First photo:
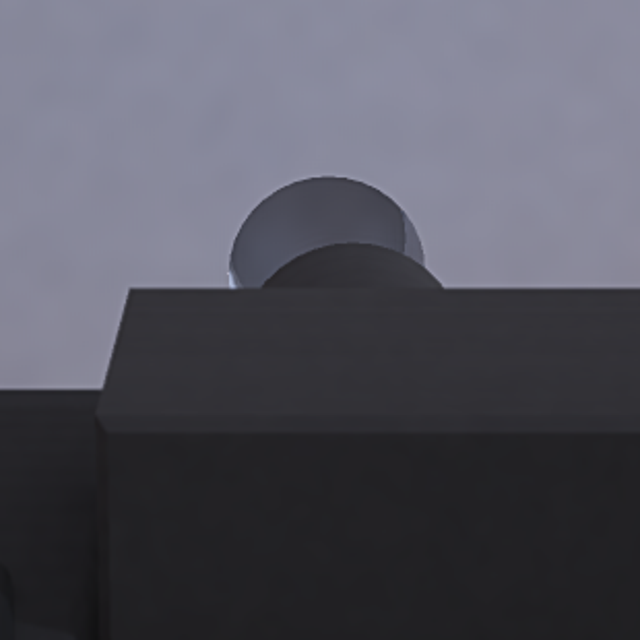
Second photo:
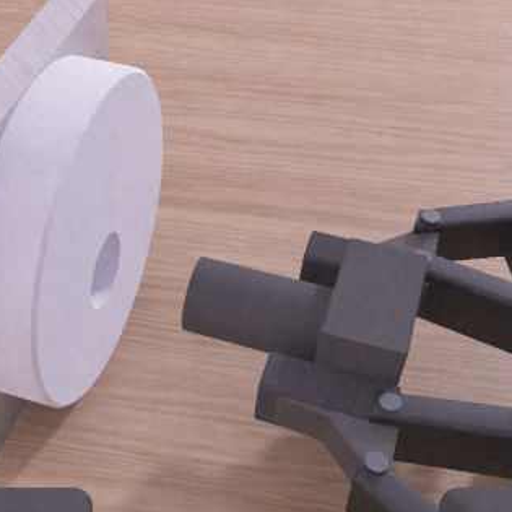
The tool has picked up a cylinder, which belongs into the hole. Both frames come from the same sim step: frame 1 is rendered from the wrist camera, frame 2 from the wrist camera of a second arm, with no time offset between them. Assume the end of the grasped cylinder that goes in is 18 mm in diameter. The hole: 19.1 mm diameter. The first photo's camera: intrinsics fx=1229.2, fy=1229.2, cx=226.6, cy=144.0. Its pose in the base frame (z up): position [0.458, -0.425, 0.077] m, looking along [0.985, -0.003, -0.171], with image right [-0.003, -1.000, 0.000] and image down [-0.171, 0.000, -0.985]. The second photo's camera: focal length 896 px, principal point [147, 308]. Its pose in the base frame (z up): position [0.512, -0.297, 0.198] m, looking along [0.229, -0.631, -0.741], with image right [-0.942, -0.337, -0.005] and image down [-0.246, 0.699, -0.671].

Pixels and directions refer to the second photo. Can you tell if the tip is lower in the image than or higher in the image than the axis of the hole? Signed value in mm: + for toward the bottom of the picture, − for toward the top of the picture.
+0.1
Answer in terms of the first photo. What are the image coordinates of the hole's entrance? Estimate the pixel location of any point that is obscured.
[326, 272]
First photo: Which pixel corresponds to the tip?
[351, 352]
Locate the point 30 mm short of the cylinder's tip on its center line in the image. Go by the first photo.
[404, 537]
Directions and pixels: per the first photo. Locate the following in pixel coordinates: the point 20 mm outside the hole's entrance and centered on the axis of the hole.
[347, 340]
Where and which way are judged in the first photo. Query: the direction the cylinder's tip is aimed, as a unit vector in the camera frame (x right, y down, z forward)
[0.00, -0.17, 0.98]
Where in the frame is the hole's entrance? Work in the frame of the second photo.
[106, 270]
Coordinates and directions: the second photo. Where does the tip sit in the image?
[193, 293]
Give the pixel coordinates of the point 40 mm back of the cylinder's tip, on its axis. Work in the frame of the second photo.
[363, 337]
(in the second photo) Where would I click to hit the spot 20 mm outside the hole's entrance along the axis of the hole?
[185, 290]
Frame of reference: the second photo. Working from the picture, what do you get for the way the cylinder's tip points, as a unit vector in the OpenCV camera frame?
[-0.94, -0.25, 0.23]
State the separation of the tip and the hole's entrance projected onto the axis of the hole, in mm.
22.0 mm
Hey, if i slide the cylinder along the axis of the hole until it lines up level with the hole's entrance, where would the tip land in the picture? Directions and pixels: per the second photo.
[106, 271]
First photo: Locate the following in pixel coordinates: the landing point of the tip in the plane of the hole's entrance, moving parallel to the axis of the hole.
[327, 275]
